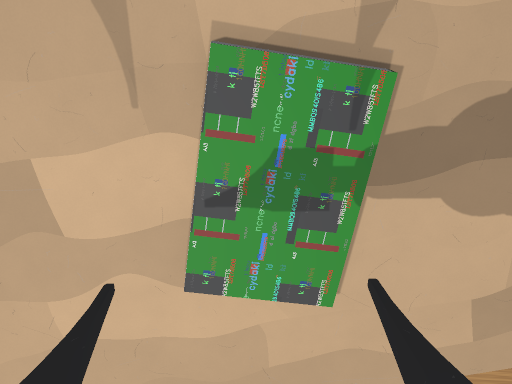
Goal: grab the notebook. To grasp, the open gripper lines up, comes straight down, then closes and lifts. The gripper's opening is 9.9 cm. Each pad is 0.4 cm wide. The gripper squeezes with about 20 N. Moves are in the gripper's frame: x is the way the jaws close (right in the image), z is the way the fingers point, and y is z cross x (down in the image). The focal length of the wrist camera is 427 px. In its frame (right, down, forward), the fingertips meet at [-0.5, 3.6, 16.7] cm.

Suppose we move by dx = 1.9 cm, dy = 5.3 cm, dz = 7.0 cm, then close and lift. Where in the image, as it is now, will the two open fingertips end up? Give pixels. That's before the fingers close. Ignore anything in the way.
[191, 289] and [357, 286]

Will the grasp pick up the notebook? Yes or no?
No
